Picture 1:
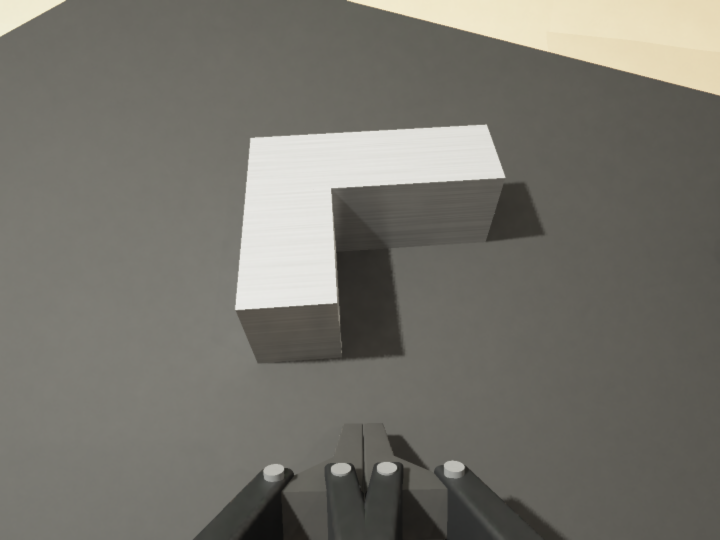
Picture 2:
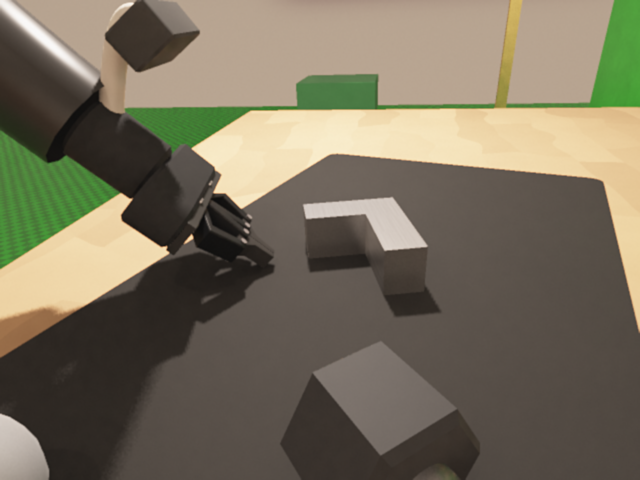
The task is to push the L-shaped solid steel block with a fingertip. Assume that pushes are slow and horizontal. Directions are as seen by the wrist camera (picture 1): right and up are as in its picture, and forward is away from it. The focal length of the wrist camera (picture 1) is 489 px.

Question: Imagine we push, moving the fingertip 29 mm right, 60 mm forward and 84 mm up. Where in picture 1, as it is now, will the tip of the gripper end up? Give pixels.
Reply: [433, 184]

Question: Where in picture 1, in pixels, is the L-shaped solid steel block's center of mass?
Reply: [348, 218]

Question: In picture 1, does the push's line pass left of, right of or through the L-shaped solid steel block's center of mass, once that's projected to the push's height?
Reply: Right of it

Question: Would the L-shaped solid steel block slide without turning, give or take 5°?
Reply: No.

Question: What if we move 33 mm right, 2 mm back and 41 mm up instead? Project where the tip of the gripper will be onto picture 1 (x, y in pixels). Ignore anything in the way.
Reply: [481, 299]
